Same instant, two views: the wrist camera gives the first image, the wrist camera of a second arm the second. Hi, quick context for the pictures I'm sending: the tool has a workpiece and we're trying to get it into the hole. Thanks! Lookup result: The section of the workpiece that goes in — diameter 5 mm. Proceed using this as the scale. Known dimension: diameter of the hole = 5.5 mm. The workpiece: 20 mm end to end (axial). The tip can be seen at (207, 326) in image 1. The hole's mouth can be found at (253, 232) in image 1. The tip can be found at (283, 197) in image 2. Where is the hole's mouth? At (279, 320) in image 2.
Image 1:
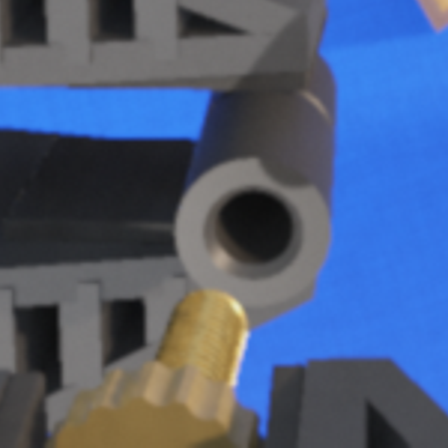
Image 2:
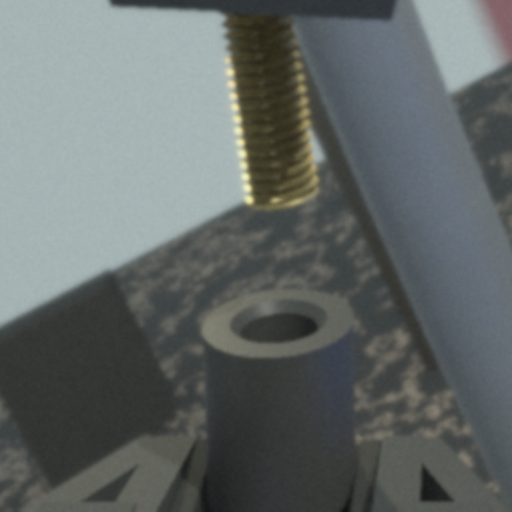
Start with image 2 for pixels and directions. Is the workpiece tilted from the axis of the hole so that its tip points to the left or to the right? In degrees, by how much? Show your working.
Tip at (283, 197)
10 mm back along its center line: (263, 55)
If it were straight, that would be at (280, 53)
The difference has a component of 17.4 px to the left
At about 15.23 px/mm, that's 17.4 / 15.23 = 1.1 mm
Its rear end leans asin(1.1 / 10) = 6° that way, so its tip points to the right
Final answer: 6° right

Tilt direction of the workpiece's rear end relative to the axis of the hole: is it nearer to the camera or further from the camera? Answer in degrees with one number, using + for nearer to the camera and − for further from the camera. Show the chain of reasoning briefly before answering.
If it were straight, the workpiece would be seen about 71° from end-on
It's seen about 71° from end-on
Its rear end leans 71 - 71 = 0°
Final answer: 0

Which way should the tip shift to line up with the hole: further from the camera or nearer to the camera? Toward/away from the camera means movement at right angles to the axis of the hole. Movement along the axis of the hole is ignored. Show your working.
Image 2: tip at (283, 197), hole at (279, 320)
Image 1: tip at (207, 326), hole at (253, 232)
Let g be the gap along the axis, d the offset away from image 2's camera, and s the offset to the right in image 2
s ≈ 0.5 mm
In image 2 it looks 7.9 mm out along the axis: 0.9 g + 0.43 d = 7.9
In image 1 it looks -1.9 mm across the axis (right is positive): 0.94 d + 0.34 s = -1.9
Solving: g = 9.8 mm, d = -2.2 mm
Final answer: Further

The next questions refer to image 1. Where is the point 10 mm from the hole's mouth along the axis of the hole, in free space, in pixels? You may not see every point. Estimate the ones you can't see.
(240, 314)

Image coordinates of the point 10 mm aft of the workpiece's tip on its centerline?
(181, 411)

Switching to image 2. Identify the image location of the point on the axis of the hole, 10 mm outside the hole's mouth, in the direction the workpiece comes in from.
(276, 185)

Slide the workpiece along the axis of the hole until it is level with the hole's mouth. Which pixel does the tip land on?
(286, 334)

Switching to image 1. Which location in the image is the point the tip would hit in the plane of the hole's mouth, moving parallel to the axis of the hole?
(223, 245)
